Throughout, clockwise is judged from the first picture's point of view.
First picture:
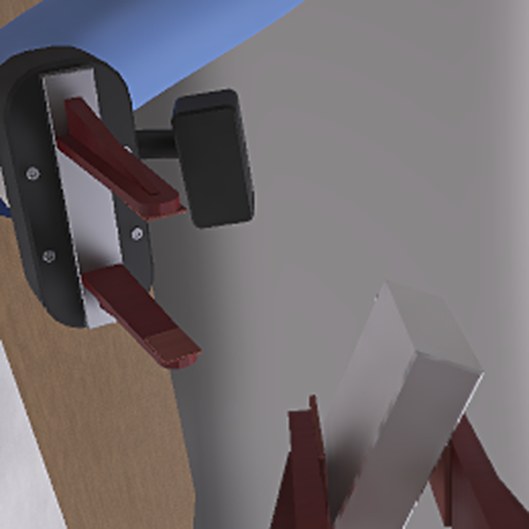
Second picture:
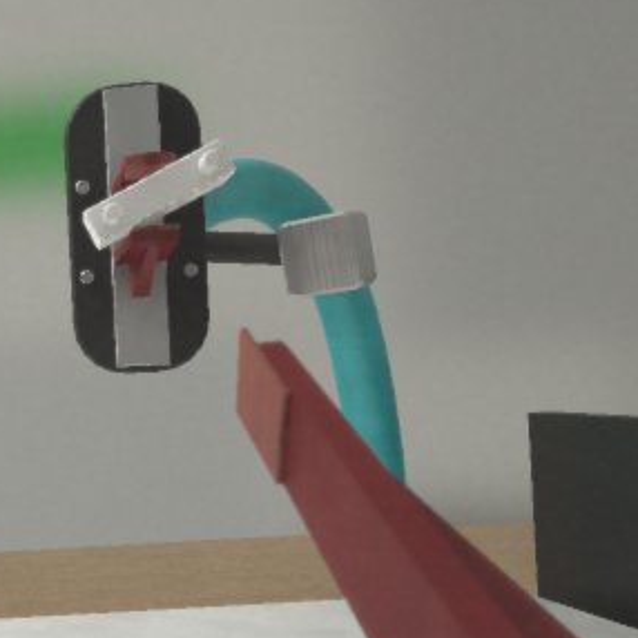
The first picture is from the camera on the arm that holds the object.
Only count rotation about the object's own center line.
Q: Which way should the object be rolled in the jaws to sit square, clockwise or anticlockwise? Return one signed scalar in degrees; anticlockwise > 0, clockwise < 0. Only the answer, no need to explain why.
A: 25
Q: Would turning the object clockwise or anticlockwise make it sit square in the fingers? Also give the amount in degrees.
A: 25 degrees anticlockwise
